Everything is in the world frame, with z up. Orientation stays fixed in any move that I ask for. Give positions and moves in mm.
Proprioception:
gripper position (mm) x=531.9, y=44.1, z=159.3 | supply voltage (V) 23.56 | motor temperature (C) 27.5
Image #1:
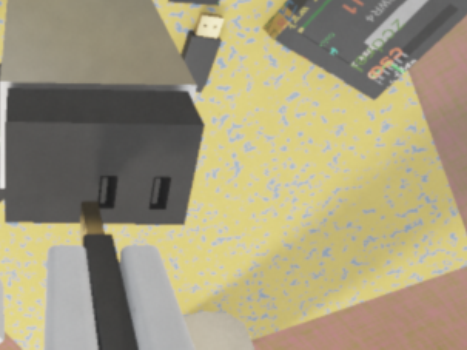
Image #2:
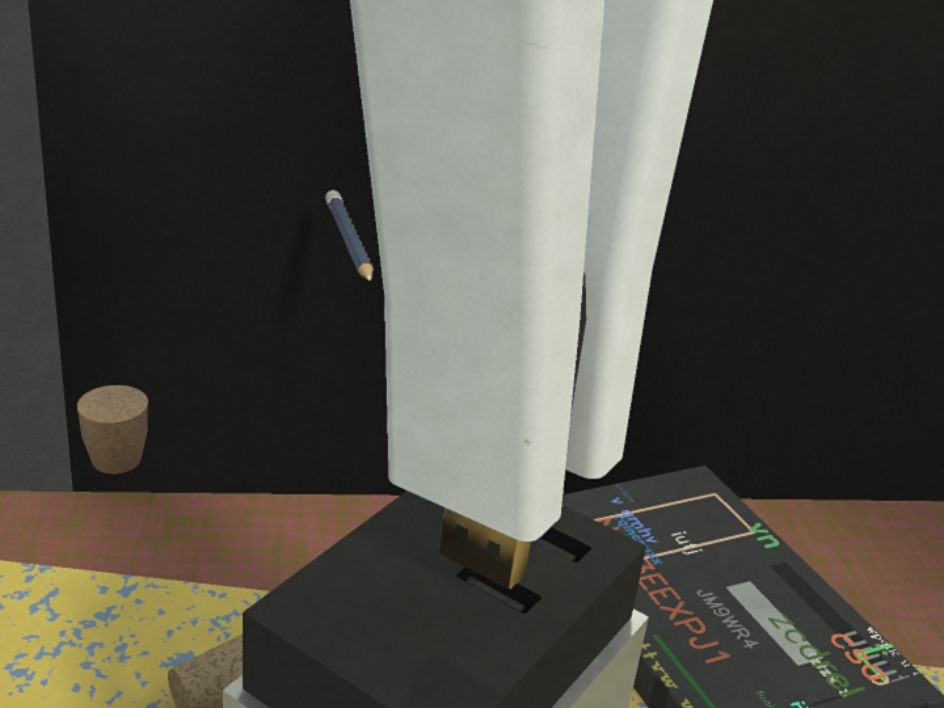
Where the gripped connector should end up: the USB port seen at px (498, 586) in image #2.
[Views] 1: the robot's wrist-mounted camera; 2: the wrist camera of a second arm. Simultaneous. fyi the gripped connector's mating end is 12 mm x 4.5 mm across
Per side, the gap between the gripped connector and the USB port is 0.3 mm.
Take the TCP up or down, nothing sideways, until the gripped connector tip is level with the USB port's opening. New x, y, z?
x=531.9, y=44.1, z=150.9
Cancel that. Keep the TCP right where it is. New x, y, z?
x=531.9, y=44.1, z=159.3
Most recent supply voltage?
23.56 V
